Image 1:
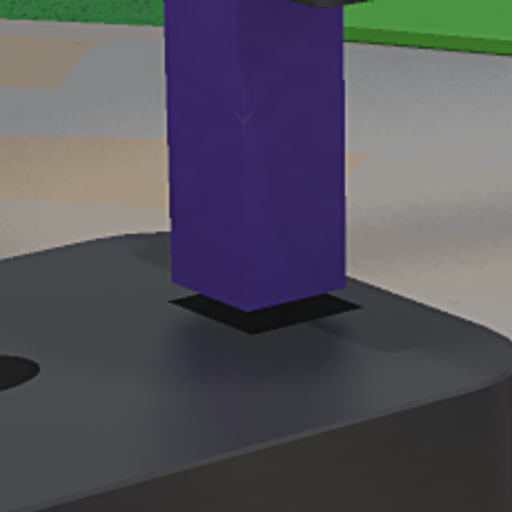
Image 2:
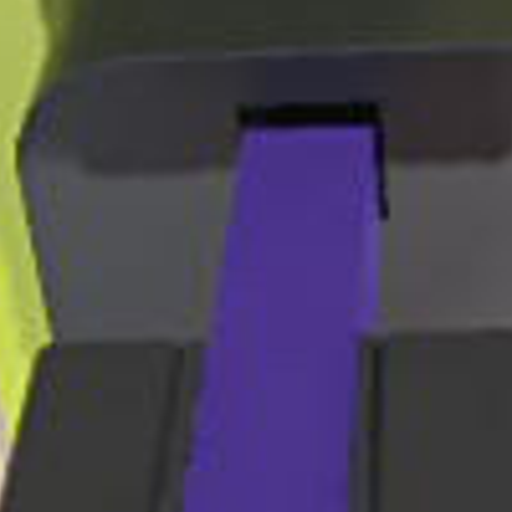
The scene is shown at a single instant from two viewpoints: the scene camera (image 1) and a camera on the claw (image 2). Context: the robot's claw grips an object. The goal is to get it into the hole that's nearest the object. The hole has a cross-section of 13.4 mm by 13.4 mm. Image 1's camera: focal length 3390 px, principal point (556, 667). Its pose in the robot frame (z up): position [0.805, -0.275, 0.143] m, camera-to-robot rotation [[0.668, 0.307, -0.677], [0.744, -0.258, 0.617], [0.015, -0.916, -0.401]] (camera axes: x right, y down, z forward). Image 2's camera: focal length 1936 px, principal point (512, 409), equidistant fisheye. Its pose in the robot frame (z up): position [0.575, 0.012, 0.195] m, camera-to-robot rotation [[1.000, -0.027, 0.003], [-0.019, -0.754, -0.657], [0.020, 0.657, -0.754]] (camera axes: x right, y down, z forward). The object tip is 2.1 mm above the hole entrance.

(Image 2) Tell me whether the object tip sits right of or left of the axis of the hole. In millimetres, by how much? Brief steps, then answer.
Leading end at (312, 182), hole at (313, 163)
Gap along the axis ≈ 2.1 mm
Pushed straight in, it lands at (314, 170)
Its miss has a component of 1.6 px right
Scale that way ≈ 10.71 px/mm
Offset = 1.6 / 10.71 = 0.1 mm
So: 0.1 mm right
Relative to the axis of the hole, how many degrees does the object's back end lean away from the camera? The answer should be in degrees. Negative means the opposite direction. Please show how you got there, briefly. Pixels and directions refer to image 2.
If it were straight, the object would be seen about 35° from end-on
It's seen about 34° from end-on
Its back end leans 35 - 34 = 1° closer to the camera, so its leading end points farther from the camera
So: -1
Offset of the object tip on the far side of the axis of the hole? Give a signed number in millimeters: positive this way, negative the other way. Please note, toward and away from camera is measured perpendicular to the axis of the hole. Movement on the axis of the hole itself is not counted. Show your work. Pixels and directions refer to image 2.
Image 2: leading end at (312, 182), hole at (313, 163)
Image 1: leading end at (259, 285), hole at (265, 304)
Let g be the gap along the axis, d the offset away from image 2's camera, and s the offset to the right in image 2
s ≈ 0.2 mm
In image 2 it looks 1.8 mm out along the axis: 0.56 g + 0.83 d = 1.8
In image 1 it looks 1.8 mm out along the axis: 0.95 g - 0.14 d - 0.27 s = 1.8
Solving: g = 2.1 mm, d = 0.8 mm
So: 0.8
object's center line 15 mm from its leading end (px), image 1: (255, 129)
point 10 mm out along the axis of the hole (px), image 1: (263, 202)
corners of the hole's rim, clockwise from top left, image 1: (166, 301), (278, 275), (364, 307), (252, 335)
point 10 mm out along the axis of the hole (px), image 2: (306, 225)
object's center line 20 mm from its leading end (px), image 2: (297, 315)
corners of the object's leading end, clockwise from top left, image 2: (243, 131), (372, 126), (379, 232), (255, 236)
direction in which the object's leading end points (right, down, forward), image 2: [-0.02, -0.65, 0.76]
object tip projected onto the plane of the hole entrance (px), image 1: (259, 305)
